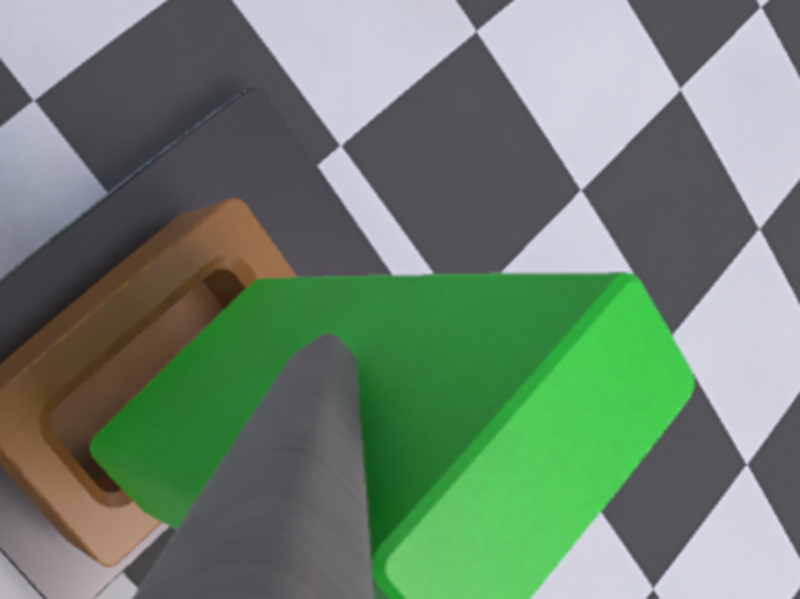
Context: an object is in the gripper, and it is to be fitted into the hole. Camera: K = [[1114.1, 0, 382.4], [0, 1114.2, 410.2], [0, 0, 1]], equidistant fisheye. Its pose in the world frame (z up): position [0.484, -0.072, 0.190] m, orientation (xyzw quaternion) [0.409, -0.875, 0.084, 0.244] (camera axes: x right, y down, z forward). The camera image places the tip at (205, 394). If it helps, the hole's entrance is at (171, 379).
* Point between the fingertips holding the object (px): (382, 430)
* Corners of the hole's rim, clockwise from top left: (44, 420), (230, 260), (290, 342), (113, 502)
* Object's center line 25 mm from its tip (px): (282, 410)
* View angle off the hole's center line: 19°
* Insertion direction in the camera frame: [-0.50, -0.05, 0.87]
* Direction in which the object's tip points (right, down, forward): [-0.52, -0.09, 0.85]
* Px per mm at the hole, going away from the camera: 6.2
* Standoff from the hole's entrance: 10.0 mm
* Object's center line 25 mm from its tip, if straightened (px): (276, 402)
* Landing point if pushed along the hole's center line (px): (182, 392)
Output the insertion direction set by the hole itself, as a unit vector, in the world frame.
[0.00, 0.00, -1.00]
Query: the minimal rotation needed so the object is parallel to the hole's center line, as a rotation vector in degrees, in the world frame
[0, 3, 0]
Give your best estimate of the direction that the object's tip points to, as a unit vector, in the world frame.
[0.05, 0.00, -1.00]
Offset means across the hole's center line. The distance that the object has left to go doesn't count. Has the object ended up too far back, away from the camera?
Yes
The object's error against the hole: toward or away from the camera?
Away
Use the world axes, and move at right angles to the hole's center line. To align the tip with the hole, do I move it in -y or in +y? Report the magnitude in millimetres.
0.1 mm +y
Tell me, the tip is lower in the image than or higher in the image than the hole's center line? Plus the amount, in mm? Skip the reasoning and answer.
1.8 mm lower
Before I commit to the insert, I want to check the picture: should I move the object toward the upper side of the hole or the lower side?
Move it toward the upper side in the picture.
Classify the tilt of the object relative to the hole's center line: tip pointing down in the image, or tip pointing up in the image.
Up
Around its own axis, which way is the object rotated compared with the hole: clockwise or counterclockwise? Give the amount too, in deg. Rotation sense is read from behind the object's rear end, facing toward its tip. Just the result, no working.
3° counterclockwise
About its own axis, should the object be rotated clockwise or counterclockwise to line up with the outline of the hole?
Clockwise
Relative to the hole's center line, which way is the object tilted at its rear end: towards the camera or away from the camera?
Away
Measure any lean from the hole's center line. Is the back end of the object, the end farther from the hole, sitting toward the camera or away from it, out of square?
Away from it
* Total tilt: 3°
